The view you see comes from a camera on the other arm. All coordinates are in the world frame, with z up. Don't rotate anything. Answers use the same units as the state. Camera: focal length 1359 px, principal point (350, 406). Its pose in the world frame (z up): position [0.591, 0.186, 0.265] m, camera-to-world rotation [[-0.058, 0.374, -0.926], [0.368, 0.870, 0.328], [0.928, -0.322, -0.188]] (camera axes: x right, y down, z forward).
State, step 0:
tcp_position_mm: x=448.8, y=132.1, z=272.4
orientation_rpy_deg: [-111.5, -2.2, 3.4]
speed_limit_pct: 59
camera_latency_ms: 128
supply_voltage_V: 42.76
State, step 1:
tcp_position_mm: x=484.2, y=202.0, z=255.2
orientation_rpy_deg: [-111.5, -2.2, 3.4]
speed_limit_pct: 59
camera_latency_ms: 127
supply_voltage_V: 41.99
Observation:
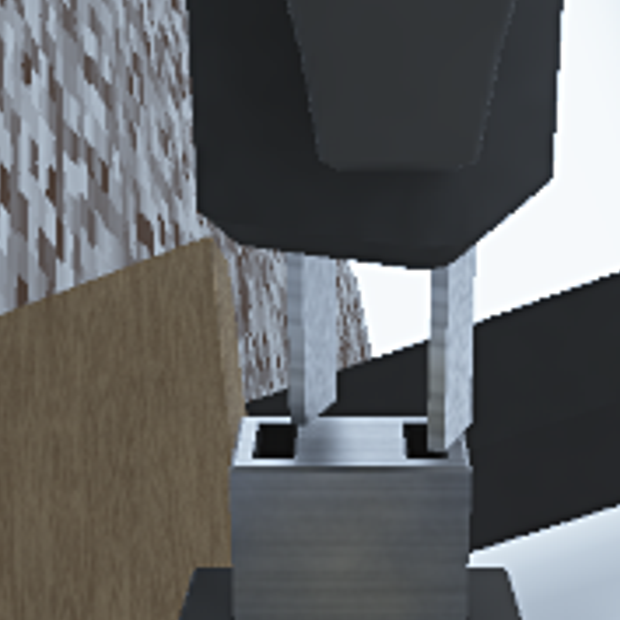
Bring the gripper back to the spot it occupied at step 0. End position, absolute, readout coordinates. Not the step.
x=448.8, y=132.1, z=272.4

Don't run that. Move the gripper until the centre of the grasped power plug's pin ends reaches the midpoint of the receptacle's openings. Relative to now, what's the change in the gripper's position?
x=2.1, y=-0.5, z=-2.4

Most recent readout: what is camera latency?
127 ms
